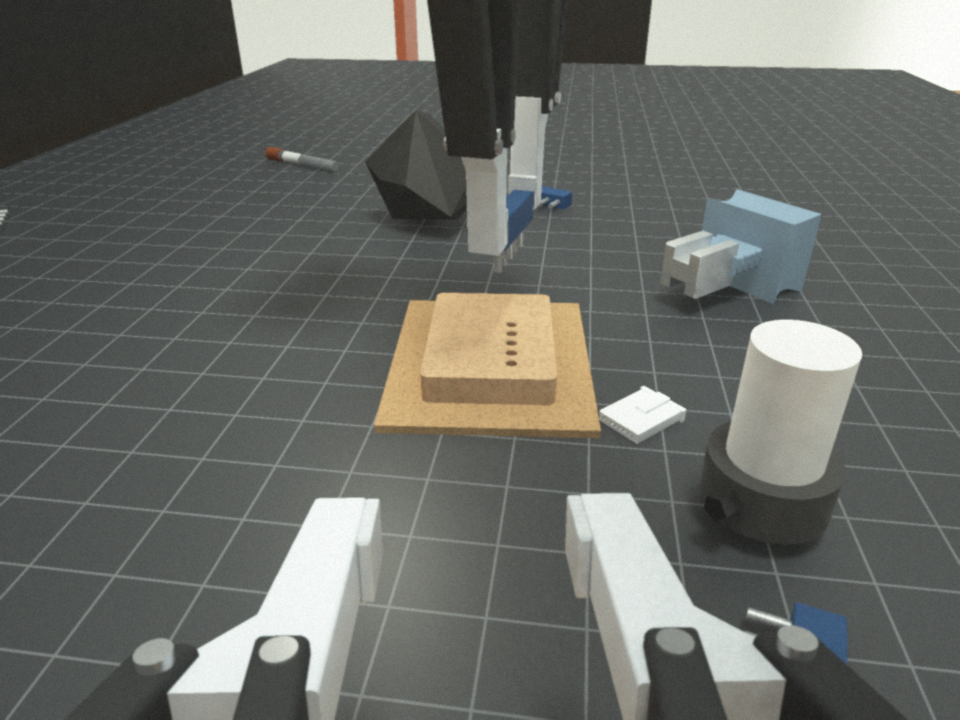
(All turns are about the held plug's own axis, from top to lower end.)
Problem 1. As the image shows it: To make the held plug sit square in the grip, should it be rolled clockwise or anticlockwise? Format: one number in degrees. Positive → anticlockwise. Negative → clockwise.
0.0
